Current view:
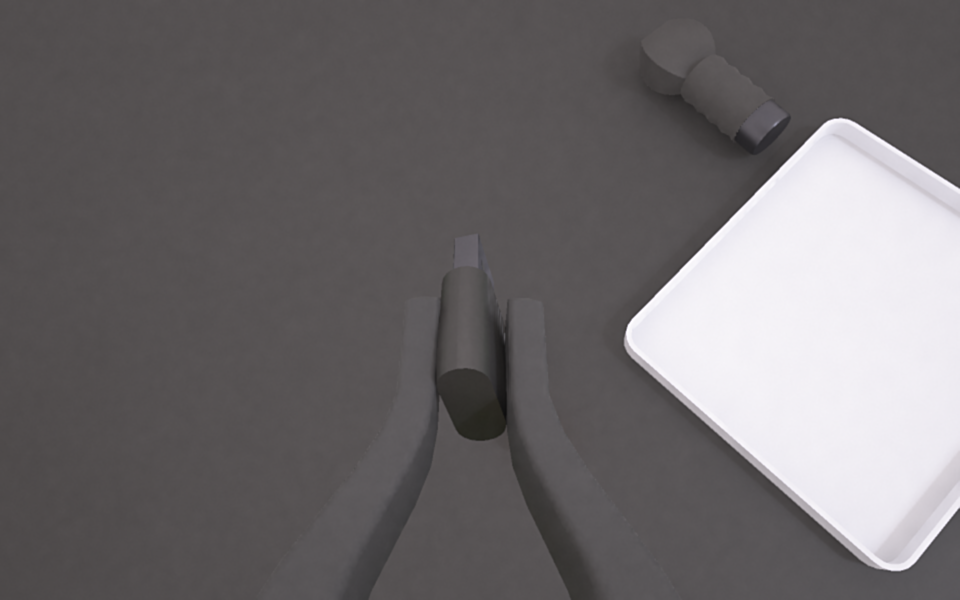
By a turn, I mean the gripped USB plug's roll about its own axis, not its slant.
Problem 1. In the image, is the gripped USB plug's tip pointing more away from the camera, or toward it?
Away
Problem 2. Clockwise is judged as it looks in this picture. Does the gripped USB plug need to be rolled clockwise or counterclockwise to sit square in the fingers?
Clockwise
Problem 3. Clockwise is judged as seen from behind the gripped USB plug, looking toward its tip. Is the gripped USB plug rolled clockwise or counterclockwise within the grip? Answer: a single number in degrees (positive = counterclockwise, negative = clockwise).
15
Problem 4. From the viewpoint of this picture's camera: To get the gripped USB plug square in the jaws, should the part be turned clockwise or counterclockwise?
Clockwise
